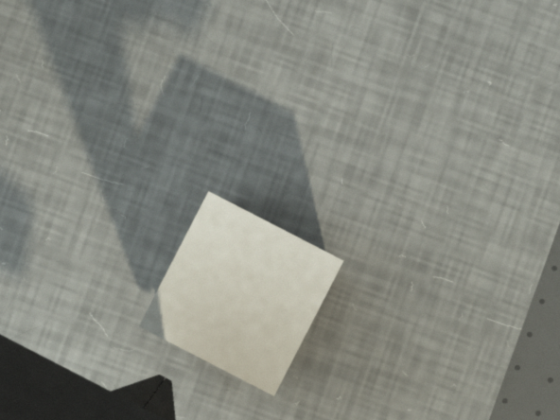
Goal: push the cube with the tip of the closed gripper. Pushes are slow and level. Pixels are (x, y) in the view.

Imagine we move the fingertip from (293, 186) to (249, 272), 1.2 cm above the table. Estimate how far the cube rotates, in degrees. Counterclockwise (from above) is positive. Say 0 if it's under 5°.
0

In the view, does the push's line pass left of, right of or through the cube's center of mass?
Through it

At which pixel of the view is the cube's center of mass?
(242, 289)

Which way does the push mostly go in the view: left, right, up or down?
down
